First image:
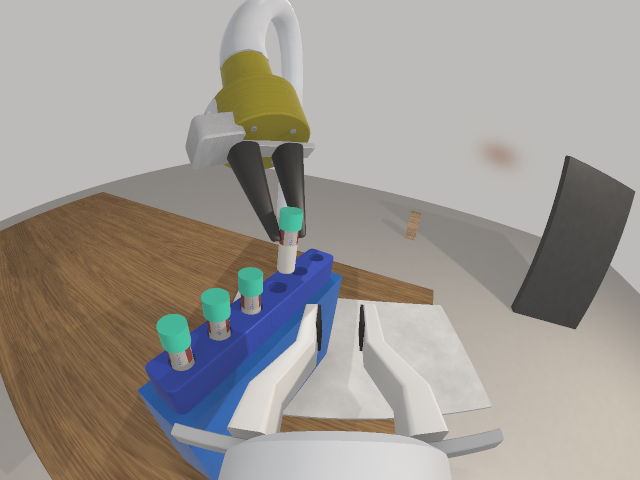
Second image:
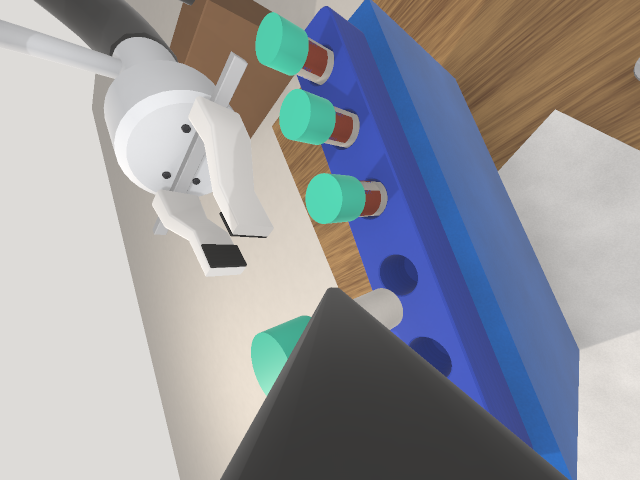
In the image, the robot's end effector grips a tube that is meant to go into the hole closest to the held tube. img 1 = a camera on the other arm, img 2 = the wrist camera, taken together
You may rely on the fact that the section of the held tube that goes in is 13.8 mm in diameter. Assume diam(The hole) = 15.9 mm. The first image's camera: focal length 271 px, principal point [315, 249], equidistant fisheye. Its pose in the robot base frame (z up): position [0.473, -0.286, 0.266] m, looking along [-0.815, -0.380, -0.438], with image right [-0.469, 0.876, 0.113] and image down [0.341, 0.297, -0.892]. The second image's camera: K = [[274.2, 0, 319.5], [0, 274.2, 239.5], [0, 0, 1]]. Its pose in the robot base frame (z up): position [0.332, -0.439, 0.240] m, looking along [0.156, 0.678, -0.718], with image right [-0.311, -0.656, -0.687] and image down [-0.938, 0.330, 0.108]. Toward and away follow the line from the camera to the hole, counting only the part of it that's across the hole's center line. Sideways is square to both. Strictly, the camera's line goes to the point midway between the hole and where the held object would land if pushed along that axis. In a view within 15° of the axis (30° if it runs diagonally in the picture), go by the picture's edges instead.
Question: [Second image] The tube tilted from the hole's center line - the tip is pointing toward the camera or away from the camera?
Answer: Toward

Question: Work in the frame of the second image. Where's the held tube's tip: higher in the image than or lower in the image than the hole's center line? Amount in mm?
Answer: Lower, 8 mm

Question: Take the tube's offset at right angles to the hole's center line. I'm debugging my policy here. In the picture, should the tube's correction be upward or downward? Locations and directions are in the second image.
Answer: Upward
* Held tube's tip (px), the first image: [285, 269]
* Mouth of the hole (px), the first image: [277, 286]
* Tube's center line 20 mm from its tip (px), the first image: [287, 247]
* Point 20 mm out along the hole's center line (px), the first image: [278, 264]
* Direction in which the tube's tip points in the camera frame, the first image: [-0.14, 0.88, 0.45]
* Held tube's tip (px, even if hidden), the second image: [386, 306]
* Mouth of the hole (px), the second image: [397, 275]
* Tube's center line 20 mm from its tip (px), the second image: [350, 326]
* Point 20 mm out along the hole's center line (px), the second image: [368, 287]
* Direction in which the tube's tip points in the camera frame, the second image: [0.71, -0.12, 0.70]
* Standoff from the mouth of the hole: 12 mm
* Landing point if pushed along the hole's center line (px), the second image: [402, 297]
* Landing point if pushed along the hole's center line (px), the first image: [284, 282]
